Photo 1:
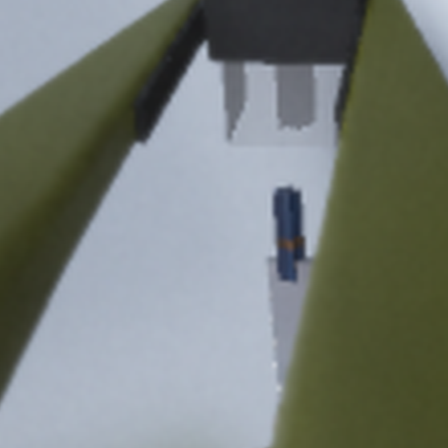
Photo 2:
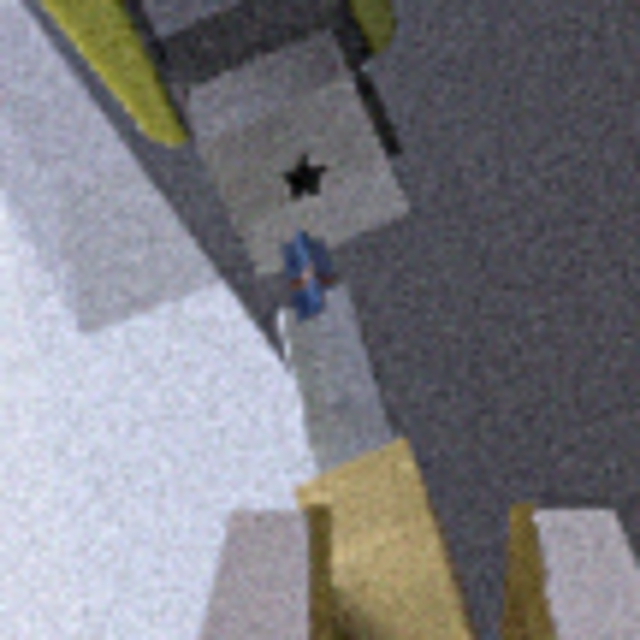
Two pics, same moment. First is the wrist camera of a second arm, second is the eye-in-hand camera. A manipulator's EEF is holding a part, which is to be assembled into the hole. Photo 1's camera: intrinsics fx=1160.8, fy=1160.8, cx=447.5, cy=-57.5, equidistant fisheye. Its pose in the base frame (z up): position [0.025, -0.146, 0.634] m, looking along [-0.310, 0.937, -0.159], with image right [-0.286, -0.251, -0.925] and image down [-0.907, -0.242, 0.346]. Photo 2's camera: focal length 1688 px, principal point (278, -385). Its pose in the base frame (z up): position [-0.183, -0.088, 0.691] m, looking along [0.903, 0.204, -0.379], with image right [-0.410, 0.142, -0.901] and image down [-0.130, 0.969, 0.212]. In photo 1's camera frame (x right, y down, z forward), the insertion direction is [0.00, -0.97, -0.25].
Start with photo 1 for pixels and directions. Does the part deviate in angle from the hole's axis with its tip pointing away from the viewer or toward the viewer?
away
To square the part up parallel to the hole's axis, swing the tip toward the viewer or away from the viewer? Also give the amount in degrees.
5 degrees toward
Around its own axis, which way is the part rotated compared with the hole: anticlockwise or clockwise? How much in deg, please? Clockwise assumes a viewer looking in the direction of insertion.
Hard to tell from this view: probably between 9 degrees clockwise and 27 degrees anticlockwise. A closer look or another angle would help.
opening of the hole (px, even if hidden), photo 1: (296, 122)
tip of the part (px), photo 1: (285, 190)
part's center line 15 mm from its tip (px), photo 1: (292, 284)
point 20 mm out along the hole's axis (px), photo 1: (303, 249)
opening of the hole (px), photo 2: (304, 178)
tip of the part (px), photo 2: (301, 248)
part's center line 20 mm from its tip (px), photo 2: (332, 366)
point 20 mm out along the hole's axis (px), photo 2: (336, 295)
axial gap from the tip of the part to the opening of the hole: 10.5 mm
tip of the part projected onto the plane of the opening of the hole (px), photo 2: (287, 189)
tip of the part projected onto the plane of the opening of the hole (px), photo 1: (281, 121)
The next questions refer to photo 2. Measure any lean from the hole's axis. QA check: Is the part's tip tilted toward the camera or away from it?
The tip is tilted 5° away from the camera.
